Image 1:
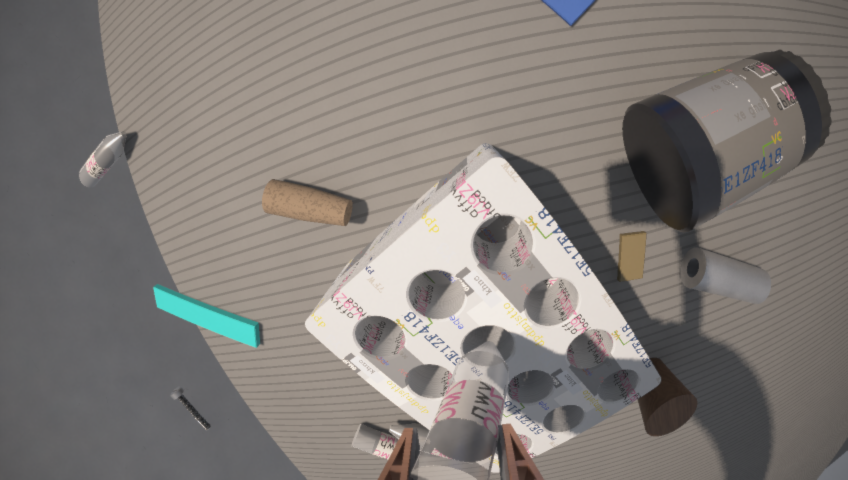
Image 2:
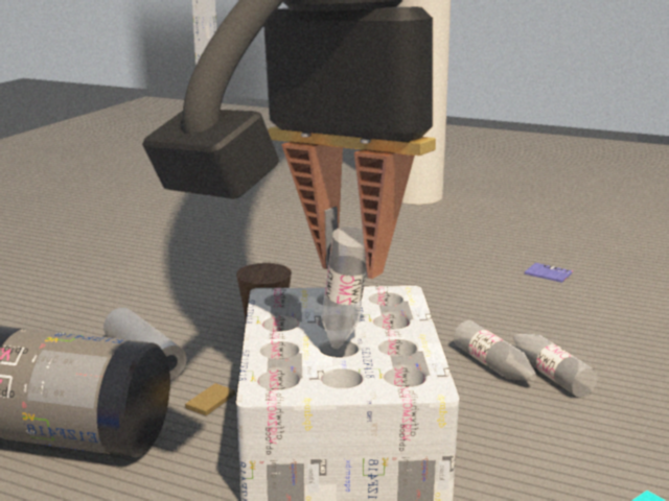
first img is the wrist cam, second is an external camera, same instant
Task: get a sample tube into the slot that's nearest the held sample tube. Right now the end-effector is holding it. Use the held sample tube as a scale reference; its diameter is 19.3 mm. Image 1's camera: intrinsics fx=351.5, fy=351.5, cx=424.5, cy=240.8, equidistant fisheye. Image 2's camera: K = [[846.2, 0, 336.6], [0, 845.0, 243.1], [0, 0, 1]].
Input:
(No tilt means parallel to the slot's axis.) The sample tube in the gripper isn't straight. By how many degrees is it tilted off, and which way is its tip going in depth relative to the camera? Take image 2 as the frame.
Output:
10°, tip away from the camera
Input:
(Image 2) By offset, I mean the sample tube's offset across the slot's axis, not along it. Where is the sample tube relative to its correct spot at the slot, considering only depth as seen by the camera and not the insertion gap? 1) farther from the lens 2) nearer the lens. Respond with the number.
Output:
2
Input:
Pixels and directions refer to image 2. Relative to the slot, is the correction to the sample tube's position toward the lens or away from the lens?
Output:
Away from the lens
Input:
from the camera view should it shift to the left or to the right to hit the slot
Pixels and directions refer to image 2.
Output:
to the right
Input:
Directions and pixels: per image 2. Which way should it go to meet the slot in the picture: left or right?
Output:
Right
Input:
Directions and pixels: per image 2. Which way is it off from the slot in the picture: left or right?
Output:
Left
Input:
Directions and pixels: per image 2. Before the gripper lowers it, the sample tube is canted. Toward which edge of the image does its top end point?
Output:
Right
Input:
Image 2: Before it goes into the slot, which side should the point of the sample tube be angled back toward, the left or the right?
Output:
It should be angled back toward the right.
